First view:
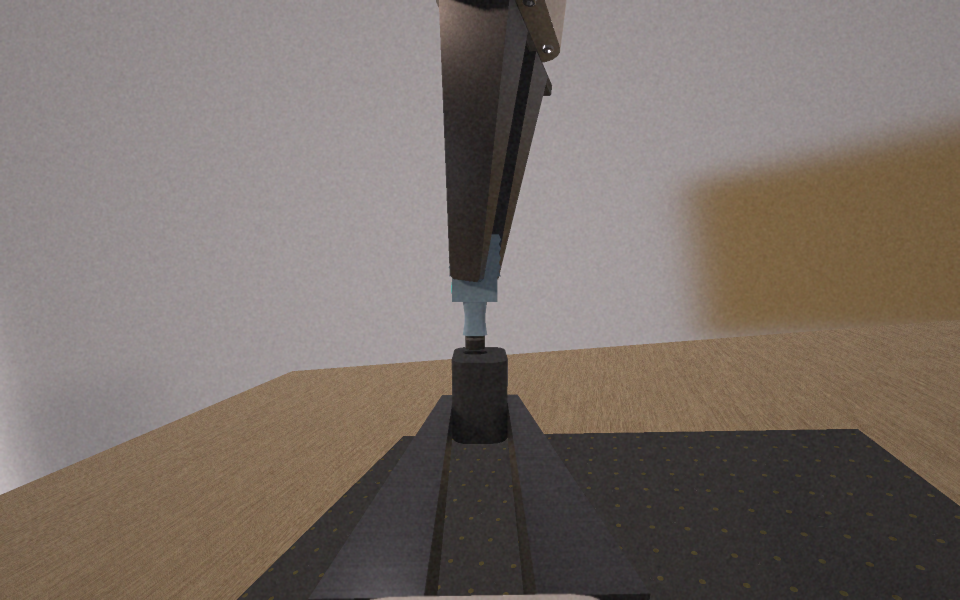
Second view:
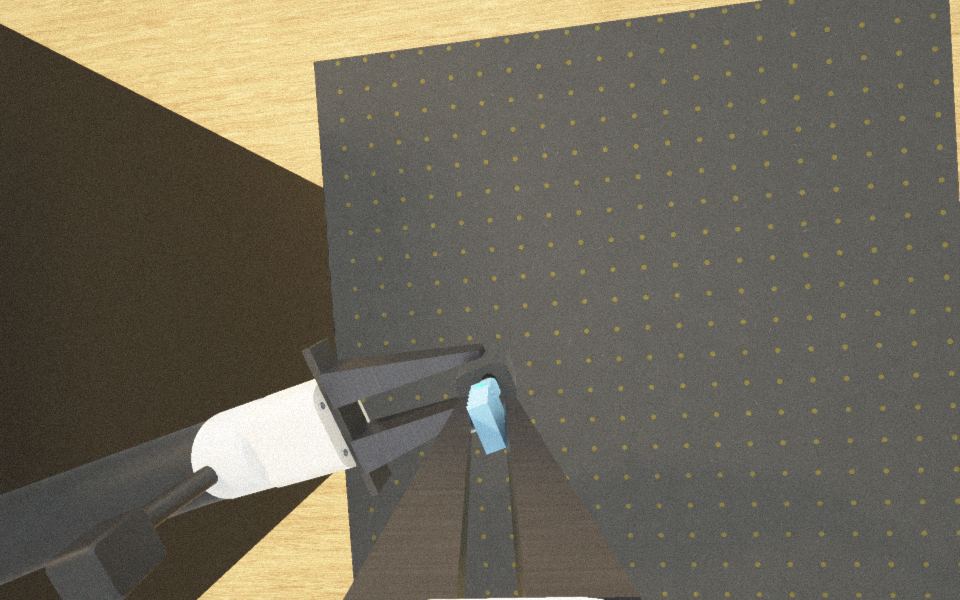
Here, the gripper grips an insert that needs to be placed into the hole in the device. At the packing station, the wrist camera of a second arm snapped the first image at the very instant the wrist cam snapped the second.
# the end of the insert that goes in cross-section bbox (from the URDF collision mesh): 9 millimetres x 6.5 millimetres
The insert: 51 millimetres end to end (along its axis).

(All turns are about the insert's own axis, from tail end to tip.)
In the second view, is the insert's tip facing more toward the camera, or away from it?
Away
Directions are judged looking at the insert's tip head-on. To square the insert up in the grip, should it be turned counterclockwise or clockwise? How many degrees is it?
Counterclockwise, 21°
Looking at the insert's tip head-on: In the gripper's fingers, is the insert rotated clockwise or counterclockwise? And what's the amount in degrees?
Clockwise, 21°
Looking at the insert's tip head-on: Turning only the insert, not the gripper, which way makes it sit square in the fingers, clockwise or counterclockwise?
Counterclockwise
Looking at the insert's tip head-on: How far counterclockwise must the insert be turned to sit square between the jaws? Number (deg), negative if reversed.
21
